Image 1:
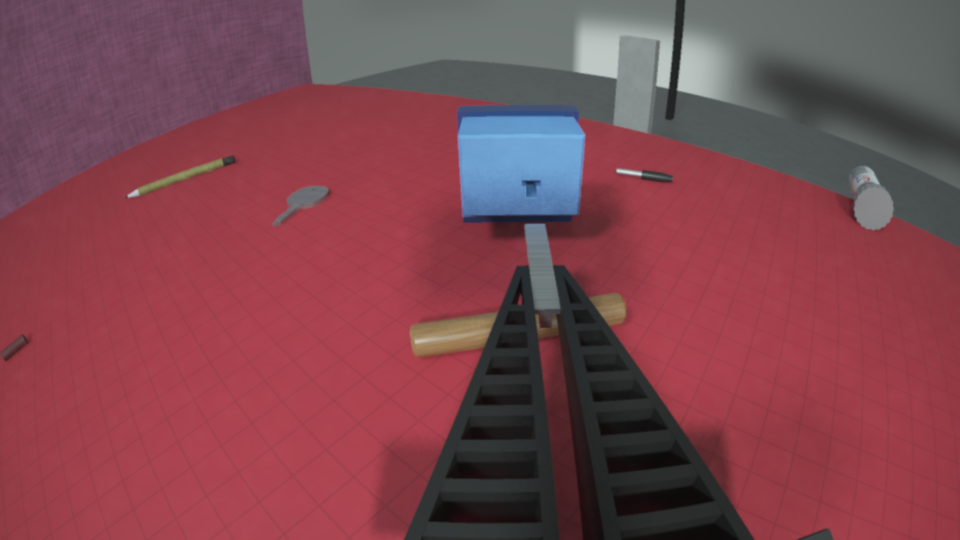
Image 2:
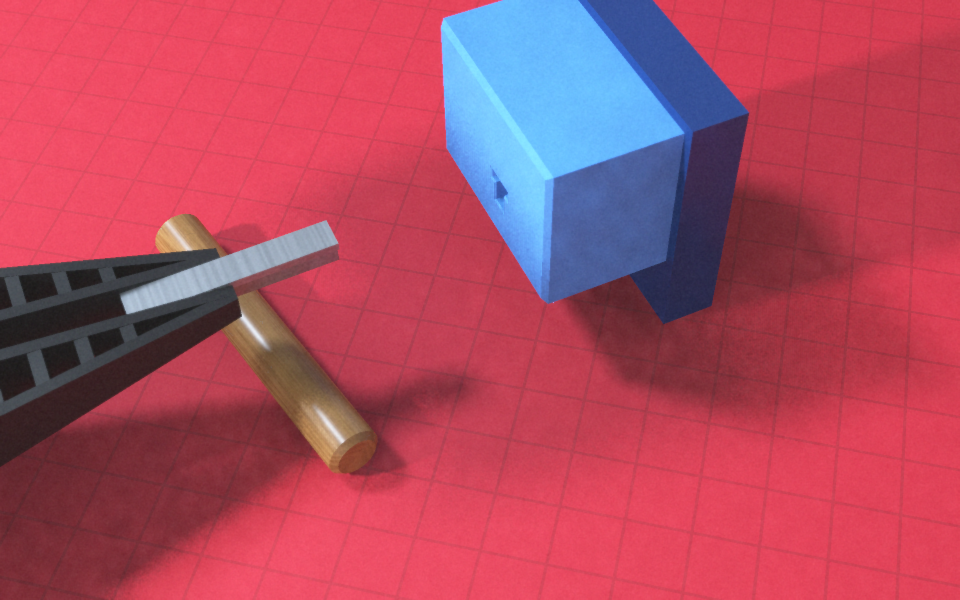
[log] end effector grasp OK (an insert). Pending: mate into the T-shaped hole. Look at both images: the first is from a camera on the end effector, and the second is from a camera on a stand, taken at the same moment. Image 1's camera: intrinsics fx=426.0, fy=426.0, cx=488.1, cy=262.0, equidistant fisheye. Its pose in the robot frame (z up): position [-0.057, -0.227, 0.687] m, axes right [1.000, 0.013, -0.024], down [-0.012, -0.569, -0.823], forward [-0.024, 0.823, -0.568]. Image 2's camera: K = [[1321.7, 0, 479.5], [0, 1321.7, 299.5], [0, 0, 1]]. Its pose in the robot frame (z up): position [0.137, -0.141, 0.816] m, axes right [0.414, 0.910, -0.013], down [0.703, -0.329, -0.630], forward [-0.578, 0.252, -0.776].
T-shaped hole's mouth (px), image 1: [531, 189]
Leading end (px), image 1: [534, 232]
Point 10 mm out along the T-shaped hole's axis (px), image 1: [532, 199]
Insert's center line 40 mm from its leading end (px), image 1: [545, 307]
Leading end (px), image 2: [334, 243]
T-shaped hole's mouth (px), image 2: [499, 193]
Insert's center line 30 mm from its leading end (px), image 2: [197, 292]
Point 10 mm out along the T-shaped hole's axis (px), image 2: [456, 207]
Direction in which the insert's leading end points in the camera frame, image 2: [0.91, -0.35, 0.23]
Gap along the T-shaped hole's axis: 37.3 mm
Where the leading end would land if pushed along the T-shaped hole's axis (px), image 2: [496, 188]
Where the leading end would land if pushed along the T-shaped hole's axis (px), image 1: [527, 189]
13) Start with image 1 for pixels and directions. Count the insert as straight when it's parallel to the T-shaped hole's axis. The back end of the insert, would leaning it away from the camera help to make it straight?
No
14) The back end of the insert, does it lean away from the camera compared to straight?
Yes
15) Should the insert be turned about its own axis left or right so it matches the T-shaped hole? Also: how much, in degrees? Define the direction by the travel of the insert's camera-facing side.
0.0°
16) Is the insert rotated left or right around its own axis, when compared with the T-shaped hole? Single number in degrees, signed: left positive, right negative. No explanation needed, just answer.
0.0
